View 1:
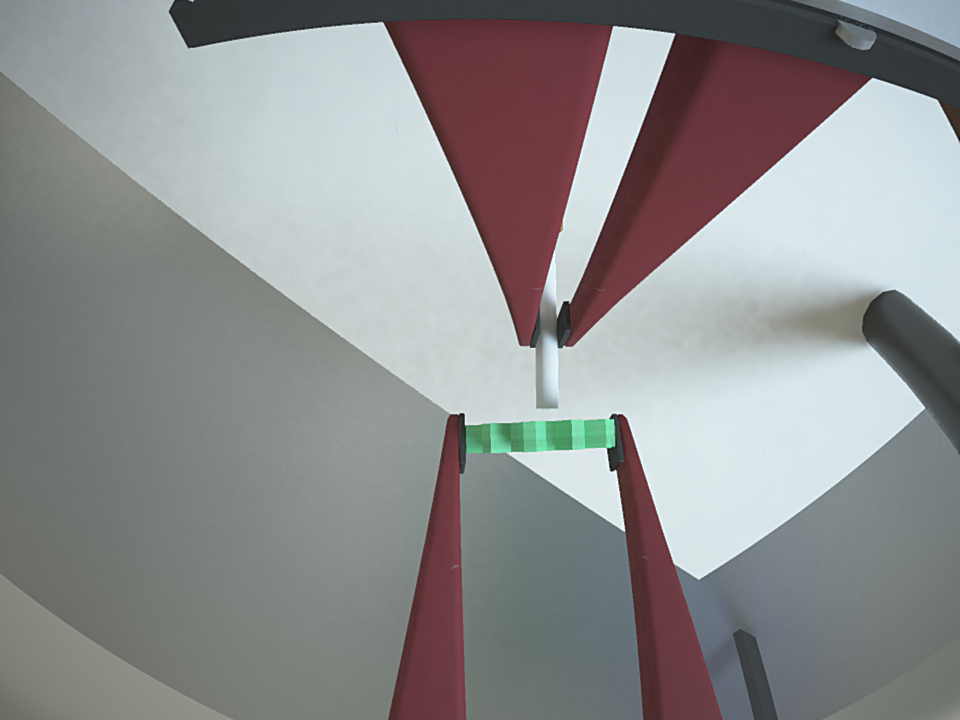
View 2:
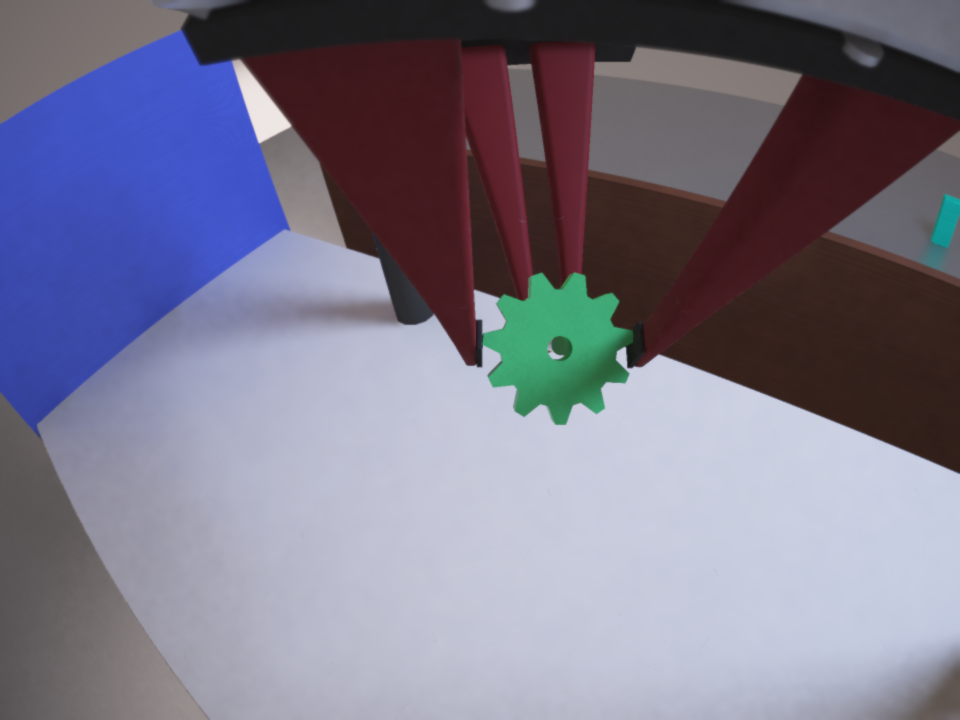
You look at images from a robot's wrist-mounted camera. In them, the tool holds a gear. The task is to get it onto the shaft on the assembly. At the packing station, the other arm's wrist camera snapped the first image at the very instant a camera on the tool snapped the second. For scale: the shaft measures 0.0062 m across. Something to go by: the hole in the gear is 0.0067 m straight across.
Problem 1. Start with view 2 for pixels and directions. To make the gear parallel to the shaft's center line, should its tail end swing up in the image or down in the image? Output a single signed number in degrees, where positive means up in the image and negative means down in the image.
0
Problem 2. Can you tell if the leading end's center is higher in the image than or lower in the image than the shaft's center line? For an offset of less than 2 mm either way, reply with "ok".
ok
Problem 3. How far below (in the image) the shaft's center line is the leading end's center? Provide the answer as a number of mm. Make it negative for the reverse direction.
0.5
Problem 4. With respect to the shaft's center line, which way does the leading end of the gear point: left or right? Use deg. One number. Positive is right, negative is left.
-2
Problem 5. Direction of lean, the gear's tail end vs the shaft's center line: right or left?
right
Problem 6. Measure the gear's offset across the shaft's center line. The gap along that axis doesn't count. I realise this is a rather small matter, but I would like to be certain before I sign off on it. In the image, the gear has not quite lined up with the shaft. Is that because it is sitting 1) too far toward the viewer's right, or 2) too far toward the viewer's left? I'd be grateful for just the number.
2
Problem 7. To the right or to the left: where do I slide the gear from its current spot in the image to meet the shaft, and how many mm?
To the right, 2.3 mm
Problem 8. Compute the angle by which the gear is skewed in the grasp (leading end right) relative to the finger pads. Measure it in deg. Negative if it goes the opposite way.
-2
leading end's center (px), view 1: [538, 423]
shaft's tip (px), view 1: [547, 408]
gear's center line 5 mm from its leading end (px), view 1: [539, 441]
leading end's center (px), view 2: [555, 347]
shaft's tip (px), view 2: [562, 344]
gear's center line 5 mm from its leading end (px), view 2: [558, 348]
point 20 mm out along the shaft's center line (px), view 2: [572, 348]
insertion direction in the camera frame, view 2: [0.02, -0.07, 1.00]
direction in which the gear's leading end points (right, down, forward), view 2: [-0.02, -0.08, 1.00]
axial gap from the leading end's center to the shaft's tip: 4.0 mm
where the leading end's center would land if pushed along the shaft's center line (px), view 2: [554, 346]
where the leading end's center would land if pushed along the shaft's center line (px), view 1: [538, 408]
